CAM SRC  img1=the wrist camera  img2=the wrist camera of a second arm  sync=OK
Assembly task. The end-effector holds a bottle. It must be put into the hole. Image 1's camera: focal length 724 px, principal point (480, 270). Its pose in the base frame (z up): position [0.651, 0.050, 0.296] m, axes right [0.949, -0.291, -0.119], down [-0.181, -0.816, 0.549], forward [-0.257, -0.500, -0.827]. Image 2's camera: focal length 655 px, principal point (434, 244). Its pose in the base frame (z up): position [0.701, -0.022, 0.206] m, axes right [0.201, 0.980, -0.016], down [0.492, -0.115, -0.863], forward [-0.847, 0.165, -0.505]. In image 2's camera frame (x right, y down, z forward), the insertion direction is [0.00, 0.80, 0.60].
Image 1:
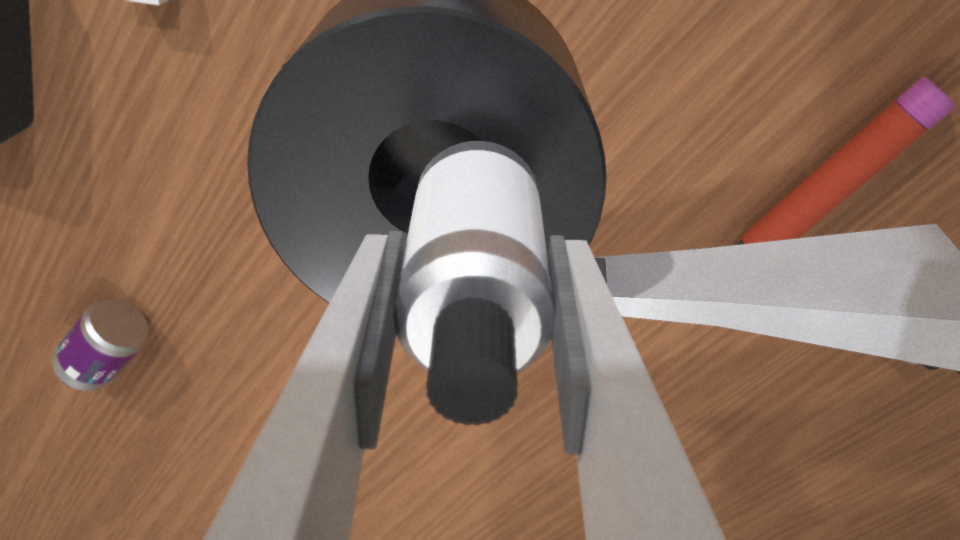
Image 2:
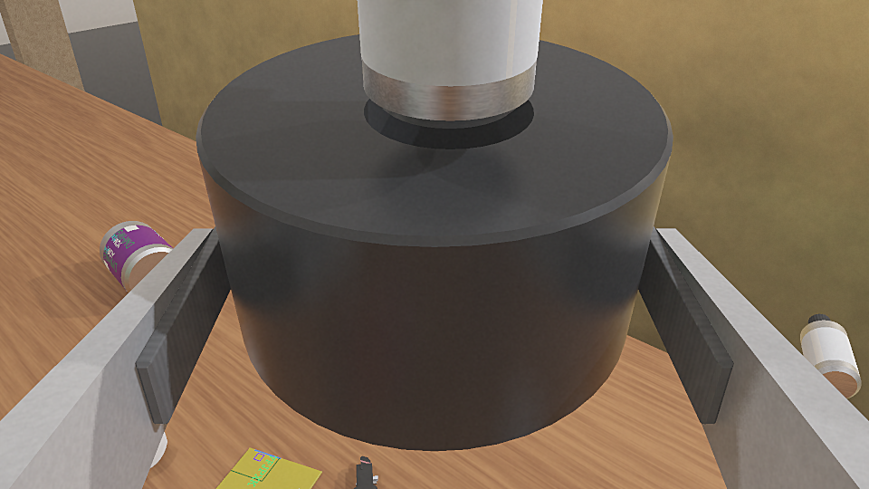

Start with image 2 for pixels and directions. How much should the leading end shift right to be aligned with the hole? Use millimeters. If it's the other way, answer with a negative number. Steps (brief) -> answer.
Leading end at (448, 97), hole at (448, 108)
Gap along the axis ≈ 5.4 mm
Pushed straight in, it lands at (447, 135)
Its miss has a component of 0.5 px left
Scale that way ≈ 7.11 px/mm
Offset = 0.5 / 7.11 = 0.1 mm
So: 0.1

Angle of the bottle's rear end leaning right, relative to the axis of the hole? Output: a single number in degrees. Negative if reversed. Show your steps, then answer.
Leading end at (448, 97)
10 mm back along its center line: (449, 20)
If it were straight, that would be at (449, 20)
The difference has a component of 0.0 px left
At about 8.24 px/mm, that's 0.0 / 8.24 = 0.0 mm
Its rear end leans asin(0.0 / 10) = 0° that way
So: 0

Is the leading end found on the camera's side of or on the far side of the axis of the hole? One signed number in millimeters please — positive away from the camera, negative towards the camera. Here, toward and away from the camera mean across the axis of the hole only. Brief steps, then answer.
Image 2: leading end at (448, 97), hole at (448, 108)
Image 1: leading end at (477, 193), hole at (433, 182)
Let g be the gap along the axis, d the offset away from image 2's camera, and s the offset to the right in image 2
s ≈ -0.1 mm
In image 2 it looks 1.4 mm out along the axis: 0.91 g + 0.42 d = 1.4
In image 1 it looks 8.2 mm across the axis (right is positive): -0.97 d - 0.23 s = 8.2
Solving: g = 5.4 mm, d = -8.4 mm
So: -8.4
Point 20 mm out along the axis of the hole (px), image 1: (426, 234)
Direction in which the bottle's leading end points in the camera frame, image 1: [0.01, -0.53, 0.85]
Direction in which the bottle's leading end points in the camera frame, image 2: [0.00, 0.80, 0.60]
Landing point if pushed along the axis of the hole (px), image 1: (478, 180)

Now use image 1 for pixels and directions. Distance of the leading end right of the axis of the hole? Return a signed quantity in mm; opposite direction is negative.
8.3

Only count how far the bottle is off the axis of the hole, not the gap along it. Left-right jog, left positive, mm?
8.3 mm
